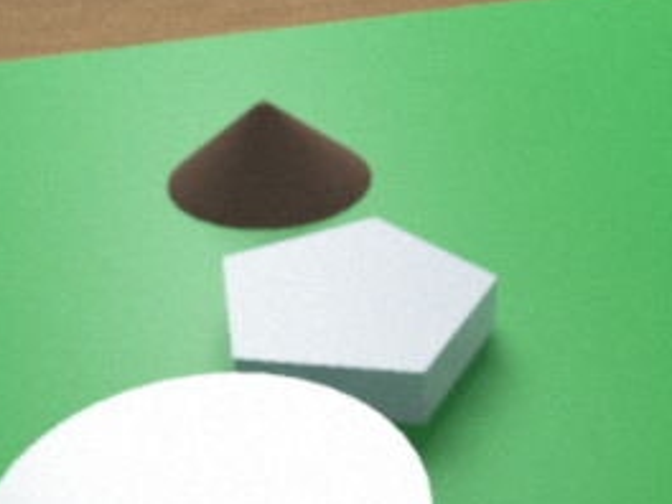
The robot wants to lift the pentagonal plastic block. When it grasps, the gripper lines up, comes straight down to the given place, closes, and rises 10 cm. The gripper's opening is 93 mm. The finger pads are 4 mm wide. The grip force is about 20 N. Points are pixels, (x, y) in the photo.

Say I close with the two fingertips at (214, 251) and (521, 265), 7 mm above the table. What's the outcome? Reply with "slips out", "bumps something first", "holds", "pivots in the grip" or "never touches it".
slips out
